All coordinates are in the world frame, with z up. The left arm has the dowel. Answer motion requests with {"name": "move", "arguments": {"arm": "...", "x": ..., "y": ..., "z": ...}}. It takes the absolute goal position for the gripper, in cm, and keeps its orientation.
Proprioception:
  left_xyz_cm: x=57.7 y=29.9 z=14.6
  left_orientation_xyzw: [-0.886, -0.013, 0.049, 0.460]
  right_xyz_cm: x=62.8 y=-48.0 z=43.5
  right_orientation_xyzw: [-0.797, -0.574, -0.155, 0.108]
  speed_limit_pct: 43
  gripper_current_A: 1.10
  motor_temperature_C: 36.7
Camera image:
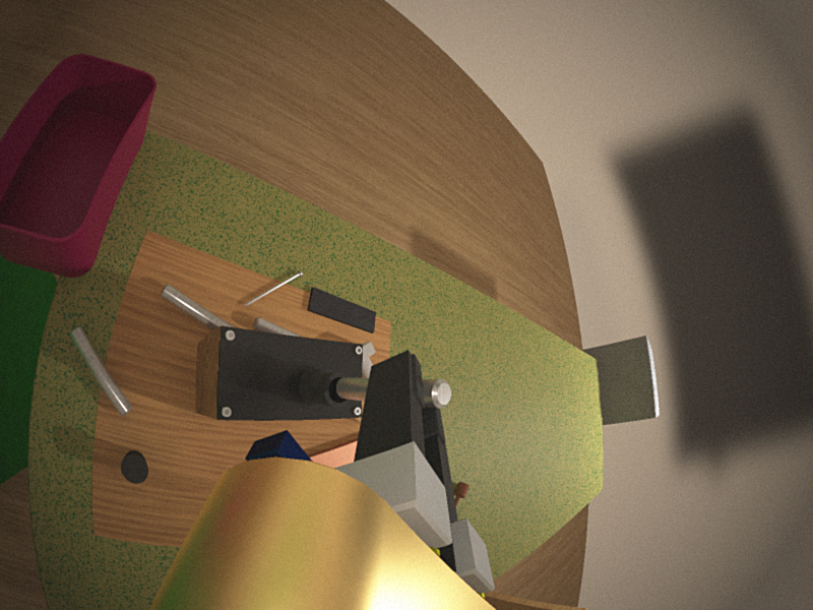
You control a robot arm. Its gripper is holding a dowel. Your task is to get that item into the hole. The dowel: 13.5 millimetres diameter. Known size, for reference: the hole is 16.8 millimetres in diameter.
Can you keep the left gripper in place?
{"name": "move", "arguments": {"arm": "left", "x": 57.7, "y": 29.9, "z": 14.6}}
